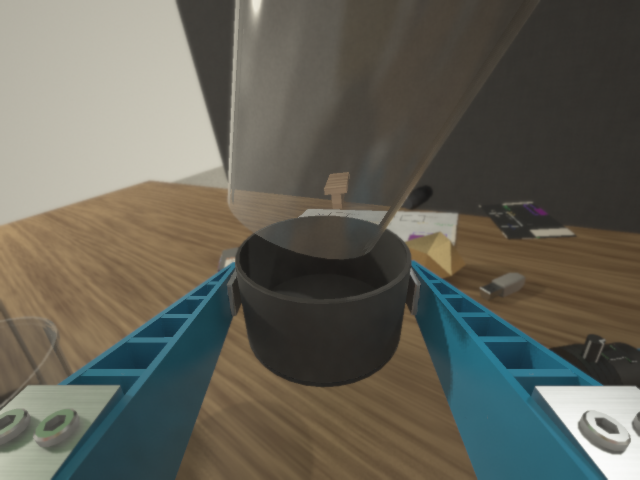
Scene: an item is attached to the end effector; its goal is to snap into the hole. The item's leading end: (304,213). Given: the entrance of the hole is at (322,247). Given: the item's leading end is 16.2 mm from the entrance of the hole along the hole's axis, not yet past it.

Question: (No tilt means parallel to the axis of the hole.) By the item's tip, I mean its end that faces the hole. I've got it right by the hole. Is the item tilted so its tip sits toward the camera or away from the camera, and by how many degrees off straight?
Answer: Tip away from the camera, 3°
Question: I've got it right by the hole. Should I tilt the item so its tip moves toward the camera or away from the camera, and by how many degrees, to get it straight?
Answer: Tip toward the camera, 3°
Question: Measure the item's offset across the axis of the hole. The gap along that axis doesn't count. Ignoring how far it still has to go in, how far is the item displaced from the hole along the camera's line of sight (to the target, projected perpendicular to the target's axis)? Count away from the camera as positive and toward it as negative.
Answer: -6 mm
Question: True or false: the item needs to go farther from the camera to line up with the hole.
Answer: True
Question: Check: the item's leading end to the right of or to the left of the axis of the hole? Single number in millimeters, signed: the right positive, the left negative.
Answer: -6
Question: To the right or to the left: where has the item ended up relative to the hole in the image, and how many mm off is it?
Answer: To the left, 6 mm
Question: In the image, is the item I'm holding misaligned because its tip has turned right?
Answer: No
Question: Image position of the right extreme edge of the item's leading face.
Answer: (373,233)
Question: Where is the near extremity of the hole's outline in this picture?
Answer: (326,299)
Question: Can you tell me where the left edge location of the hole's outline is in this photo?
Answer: (241,249)
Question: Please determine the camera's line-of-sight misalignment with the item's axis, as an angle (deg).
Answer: 66
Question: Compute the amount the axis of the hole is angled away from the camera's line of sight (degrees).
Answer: 61
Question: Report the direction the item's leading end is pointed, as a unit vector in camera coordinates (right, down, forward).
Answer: [-0.31, 0.83, 0.47]
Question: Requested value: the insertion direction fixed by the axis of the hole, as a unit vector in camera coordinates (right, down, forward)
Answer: [0.02, 0.89, 0.46]
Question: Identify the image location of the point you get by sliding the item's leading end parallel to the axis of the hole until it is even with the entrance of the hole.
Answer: (306,255)
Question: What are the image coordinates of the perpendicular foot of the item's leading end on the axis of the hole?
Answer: (321,207)
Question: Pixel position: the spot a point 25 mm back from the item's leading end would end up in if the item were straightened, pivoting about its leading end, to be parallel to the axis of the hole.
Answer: (301,135)
